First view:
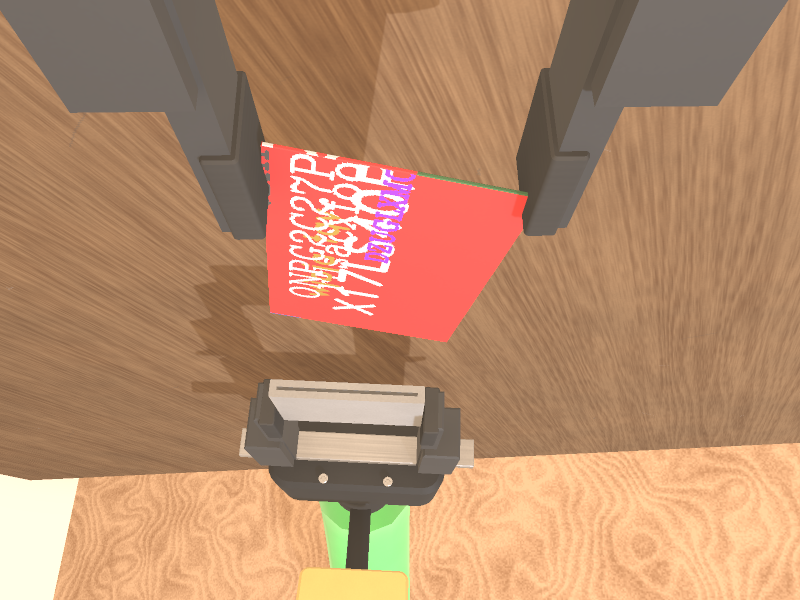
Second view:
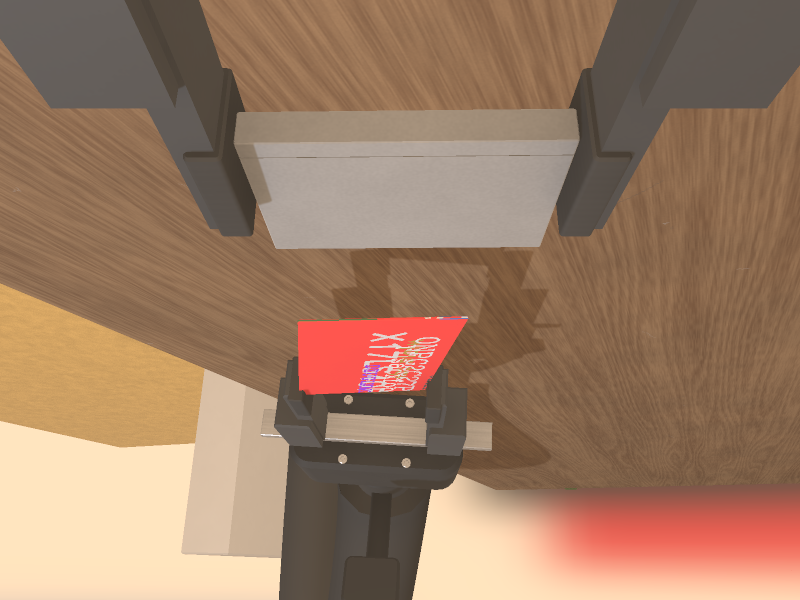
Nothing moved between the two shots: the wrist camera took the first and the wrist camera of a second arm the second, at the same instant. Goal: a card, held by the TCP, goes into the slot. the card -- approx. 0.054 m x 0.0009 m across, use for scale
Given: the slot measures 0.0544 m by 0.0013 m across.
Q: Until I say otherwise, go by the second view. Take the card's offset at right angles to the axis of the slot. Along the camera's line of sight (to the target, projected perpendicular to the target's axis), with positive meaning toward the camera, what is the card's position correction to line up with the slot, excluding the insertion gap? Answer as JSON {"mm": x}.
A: {"mm": 3.9}

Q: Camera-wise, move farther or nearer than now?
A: Nearer

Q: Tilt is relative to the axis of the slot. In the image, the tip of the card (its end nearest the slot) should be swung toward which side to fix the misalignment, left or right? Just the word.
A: left

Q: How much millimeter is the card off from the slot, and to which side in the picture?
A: 7.3 mm to the left
